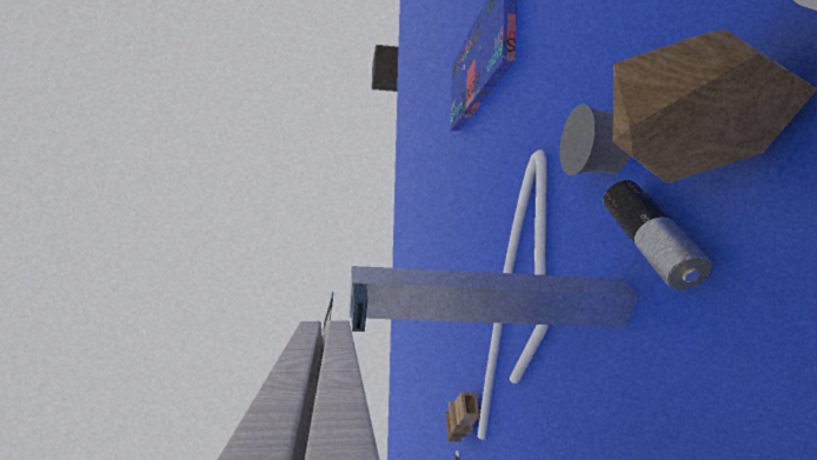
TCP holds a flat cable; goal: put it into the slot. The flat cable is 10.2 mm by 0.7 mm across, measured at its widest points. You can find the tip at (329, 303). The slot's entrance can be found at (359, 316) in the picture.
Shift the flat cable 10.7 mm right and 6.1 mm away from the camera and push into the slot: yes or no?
No. Swing the flat cable's back end 3° right, pivoting on its tip. Roll it 11° counterclockwise, as seen from its back end. Then make that move, and guide it straight in.

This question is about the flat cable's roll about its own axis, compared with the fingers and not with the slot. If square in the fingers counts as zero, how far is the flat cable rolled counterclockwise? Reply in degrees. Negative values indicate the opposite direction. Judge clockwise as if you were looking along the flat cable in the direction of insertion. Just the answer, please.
-17
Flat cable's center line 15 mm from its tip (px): (326, 329)
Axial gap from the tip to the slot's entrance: 0.8 mm
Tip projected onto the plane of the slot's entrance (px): (329, 302)
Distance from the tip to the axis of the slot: 12.3 mm
